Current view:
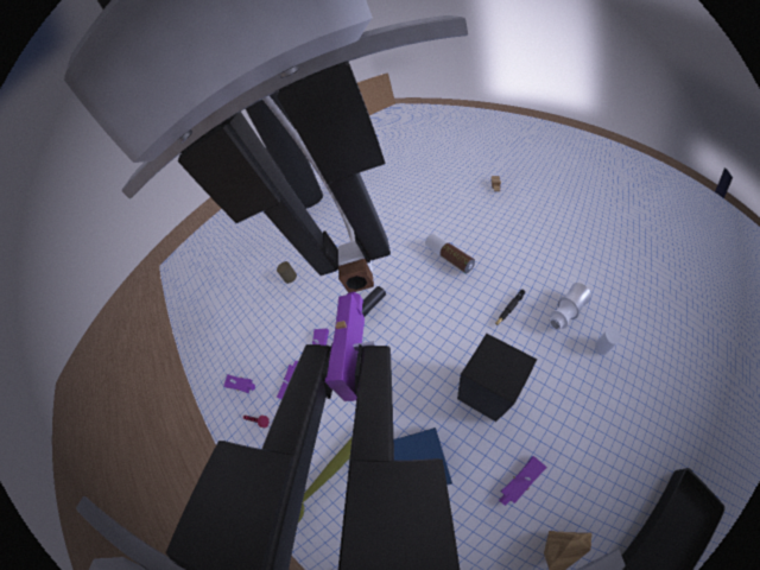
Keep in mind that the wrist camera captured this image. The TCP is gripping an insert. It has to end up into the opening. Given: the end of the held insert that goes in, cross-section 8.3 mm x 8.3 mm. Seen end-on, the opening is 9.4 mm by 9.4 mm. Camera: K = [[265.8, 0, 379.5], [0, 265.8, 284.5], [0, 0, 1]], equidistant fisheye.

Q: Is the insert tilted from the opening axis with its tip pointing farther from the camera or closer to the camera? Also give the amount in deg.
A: Farther, 9°
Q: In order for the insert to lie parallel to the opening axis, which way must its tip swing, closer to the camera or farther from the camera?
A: Closer
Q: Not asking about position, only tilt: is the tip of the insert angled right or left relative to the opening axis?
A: Right
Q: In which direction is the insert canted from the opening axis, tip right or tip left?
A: Right
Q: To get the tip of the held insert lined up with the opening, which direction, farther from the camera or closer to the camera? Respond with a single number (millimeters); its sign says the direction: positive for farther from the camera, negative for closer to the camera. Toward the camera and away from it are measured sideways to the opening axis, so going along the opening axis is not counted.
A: -3.0
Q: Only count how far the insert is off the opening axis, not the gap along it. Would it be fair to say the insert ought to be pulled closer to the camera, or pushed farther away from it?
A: pulled
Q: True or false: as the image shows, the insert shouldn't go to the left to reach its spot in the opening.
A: True
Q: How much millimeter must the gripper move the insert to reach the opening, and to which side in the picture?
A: 2.1 mm to the right
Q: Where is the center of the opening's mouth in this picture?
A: (356, 282)
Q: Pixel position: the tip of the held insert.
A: (353, 298)
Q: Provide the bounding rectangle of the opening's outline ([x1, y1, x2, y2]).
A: [346, 276, 366, 289]
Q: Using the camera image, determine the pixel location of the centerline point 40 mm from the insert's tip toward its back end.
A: (345, 372)
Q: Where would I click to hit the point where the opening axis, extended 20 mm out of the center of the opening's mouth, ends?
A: (359, 318)
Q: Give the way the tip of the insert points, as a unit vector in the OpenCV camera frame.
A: [0.01, -0.66, 0.75]
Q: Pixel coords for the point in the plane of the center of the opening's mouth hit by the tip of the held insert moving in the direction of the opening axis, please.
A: (352, 287)
